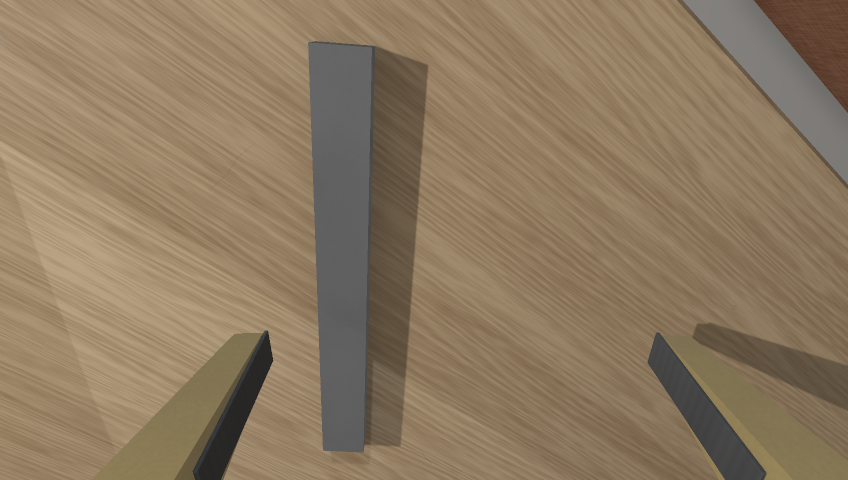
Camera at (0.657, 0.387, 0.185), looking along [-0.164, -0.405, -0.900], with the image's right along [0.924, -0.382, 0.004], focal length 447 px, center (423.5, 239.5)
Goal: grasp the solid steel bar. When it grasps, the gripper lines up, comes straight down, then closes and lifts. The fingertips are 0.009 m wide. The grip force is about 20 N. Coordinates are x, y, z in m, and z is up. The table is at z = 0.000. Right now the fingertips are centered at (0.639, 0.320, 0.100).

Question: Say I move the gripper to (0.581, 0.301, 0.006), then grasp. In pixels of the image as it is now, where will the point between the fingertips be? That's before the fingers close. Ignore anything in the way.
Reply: (342, 283)

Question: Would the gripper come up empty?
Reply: No

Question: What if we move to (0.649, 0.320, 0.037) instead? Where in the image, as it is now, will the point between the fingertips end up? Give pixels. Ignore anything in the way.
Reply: (474, 225)

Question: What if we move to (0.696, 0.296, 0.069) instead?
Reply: (657, 278)

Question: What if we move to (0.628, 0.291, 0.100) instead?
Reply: (458, 437)

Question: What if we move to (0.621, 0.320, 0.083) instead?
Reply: (396, 326)

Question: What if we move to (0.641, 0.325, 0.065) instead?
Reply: (454, 256)
